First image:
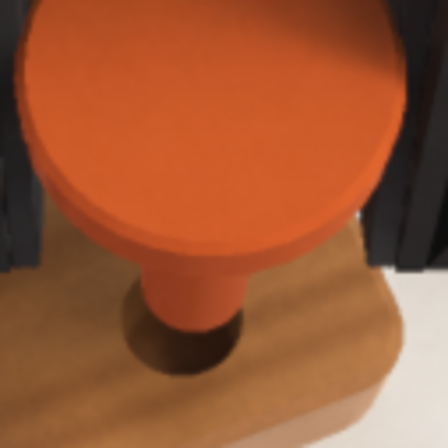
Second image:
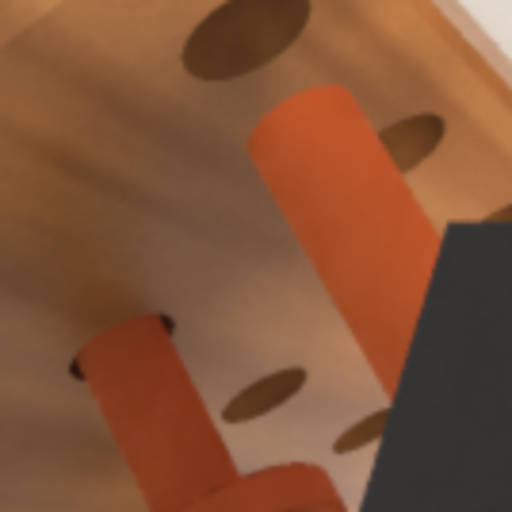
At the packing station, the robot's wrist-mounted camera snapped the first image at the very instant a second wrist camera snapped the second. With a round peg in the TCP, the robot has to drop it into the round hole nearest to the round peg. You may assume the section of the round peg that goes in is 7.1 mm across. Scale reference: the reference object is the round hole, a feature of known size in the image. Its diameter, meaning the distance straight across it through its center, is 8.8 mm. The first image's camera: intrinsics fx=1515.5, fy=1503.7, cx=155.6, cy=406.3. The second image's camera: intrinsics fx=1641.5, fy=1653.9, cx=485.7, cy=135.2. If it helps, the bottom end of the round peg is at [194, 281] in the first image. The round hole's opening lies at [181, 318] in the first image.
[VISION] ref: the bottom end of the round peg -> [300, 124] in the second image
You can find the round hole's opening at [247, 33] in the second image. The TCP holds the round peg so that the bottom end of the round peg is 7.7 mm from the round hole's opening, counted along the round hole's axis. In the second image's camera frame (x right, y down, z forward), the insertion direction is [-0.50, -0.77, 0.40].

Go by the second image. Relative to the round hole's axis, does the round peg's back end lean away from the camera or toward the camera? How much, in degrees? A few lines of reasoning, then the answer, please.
If it were straight, the round peg would be seen about 63° from end-on
It's seen about 63° from end-on
Its back end leans 63 - 63 = 0°
So: 0°
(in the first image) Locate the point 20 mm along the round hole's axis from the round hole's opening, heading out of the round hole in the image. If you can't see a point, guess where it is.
[187, 217]
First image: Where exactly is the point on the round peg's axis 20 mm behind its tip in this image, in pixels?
[203, 162]
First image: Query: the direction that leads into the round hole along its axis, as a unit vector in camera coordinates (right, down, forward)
[0.00, 0.24, 0.97]
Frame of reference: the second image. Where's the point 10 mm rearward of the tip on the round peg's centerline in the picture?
[380, 258]
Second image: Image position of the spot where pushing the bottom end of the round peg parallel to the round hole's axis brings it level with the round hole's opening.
[243, 28]
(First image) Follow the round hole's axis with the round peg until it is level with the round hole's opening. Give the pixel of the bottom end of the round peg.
[191, 315]
